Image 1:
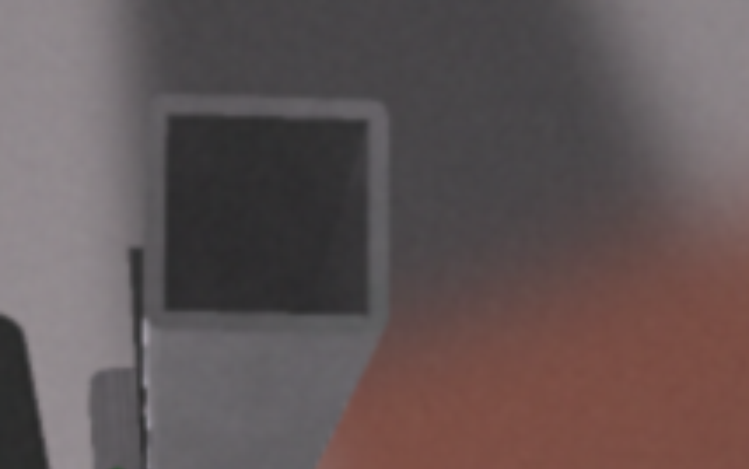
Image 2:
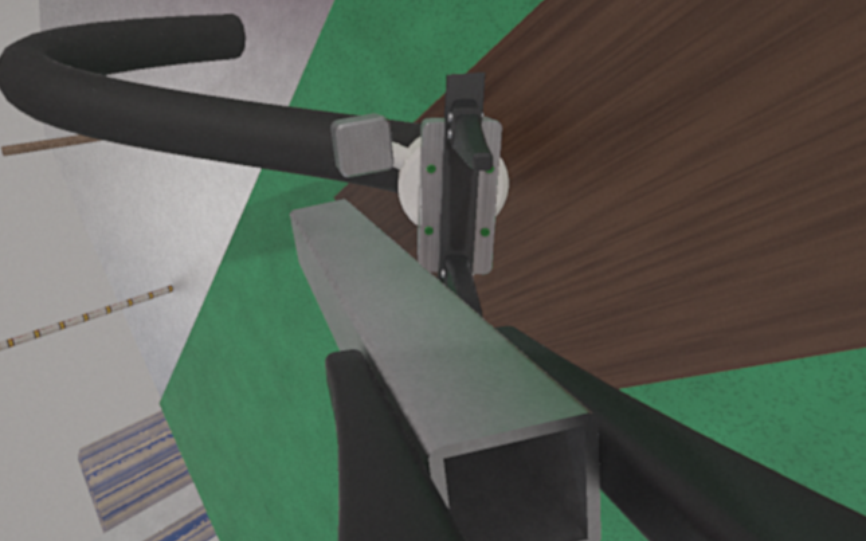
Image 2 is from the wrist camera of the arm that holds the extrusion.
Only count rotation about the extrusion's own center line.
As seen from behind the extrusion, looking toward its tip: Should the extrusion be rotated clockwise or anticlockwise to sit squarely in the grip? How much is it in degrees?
clockwise, 5°
